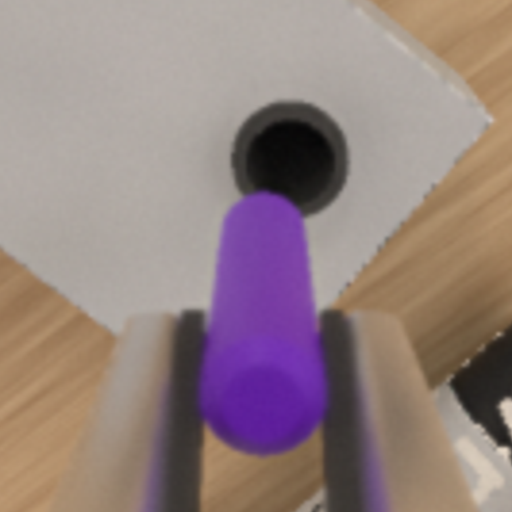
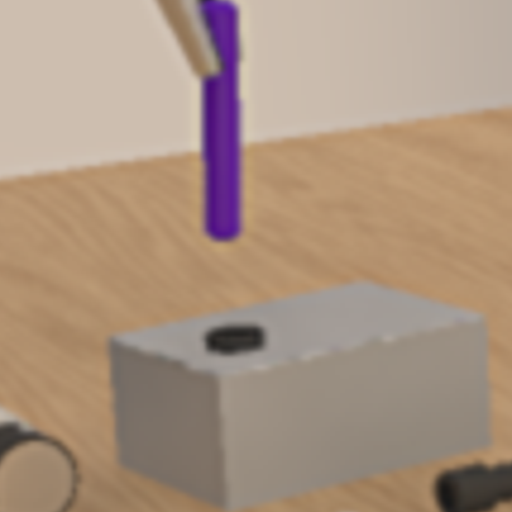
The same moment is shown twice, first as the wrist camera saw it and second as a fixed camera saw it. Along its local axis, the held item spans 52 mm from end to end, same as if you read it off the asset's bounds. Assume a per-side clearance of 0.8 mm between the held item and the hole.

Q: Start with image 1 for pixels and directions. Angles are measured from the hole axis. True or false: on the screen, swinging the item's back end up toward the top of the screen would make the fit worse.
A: True

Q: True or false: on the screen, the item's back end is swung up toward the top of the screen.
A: True

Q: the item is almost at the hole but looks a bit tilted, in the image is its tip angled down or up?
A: its tip is angled down.

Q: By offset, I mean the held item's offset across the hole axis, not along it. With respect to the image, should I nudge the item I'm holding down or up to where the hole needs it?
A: up

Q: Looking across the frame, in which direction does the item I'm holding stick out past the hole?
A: To the left.

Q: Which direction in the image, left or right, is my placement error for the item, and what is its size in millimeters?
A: Left, 3 mm
